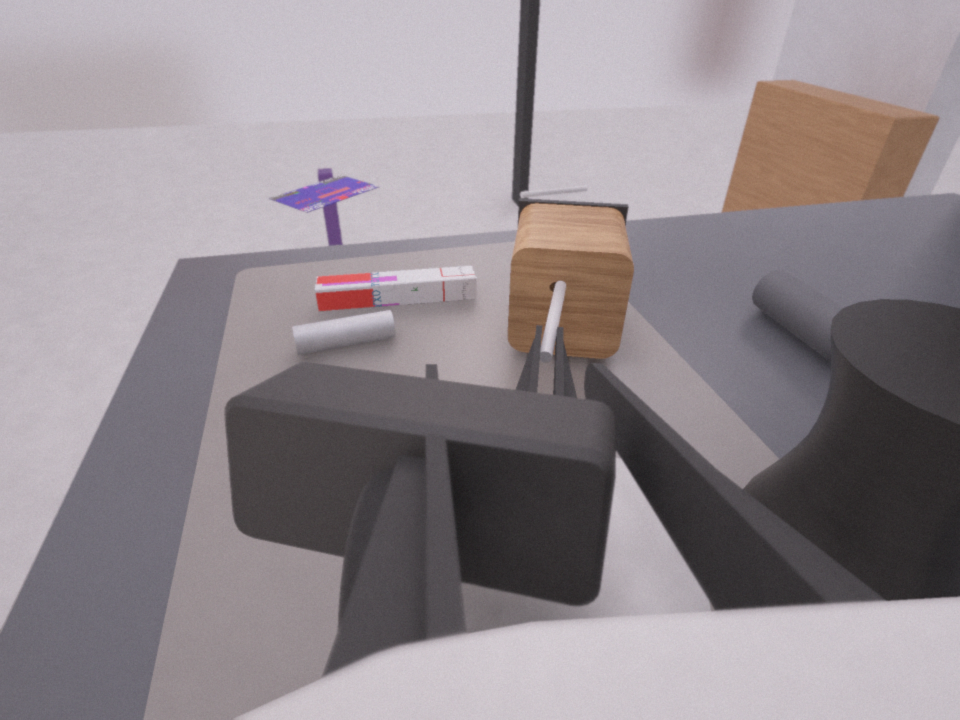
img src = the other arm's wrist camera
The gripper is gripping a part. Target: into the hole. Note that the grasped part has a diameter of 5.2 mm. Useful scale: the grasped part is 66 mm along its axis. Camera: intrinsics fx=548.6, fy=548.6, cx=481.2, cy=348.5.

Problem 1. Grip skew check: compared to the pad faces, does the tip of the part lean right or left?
right
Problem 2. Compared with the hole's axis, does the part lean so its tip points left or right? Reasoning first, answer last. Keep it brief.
Tip at [560, 285]
50 mm back along its center line: [549, 336]
If it were straight, that would be at [559, 342]
The difference has a component of 9.6 px left
At about 2.42 px/mm, that's 9.6 / 2.42 = 4.0 mm
Its back end leans asin(4.0 / 50) = 5° that way, so its tip points right
Answer: right
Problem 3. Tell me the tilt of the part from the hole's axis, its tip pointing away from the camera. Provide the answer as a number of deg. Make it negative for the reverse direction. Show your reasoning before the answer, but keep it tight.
If it were straight, the part would be seen about 28° from end-on
It's seen about 25° from end-on
Its back end leans 28 - 25 = 3° towards the camera, so its tip points away from the camera
Answer: 3
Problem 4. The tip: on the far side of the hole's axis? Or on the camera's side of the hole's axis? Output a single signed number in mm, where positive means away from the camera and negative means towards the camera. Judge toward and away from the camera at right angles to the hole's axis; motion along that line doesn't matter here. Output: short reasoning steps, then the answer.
Tip at [560, 285], hole at [555, 287]
Gap along the axis ≈ 1.0 mm
Pushed straight in, it lands at [560, 284]
Its miss has a component of 2.8 px towards the camera
Scale that way ≈ 1.8 px/mm
Offset = 2.8 / 1.8 = 1.6 mm
Answer: -1.6
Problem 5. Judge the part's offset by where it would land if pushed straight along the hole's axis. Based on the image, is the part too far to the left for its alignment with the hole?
No
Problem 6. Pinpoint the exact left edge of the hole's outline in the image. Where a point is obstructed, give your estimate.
[549, 287]
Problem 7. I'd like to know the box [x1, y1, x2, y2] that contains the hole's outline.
[549, 282, 561, 292]
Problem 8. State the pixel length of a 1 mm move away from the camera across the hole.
1.8
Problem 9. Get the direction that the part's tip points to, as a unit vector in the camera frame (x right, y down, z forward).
[0.21, -0.52, 0.83]
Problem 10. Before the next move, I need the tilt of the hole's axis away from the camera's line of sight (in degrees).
28°
